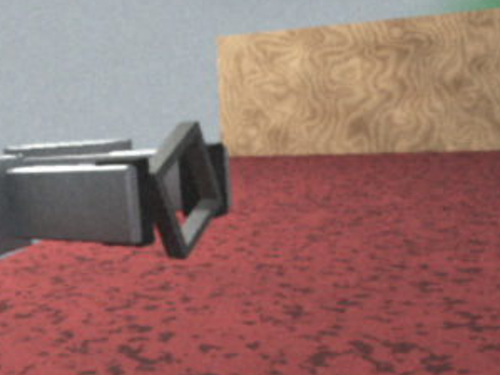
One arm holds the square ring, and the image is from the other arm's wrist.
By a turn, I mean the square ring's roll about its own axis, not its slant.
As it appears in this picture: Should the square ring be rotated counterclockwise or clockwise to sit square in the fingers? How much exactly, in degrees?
26° clockwise
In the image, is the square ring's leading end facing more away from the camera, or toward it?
Toward
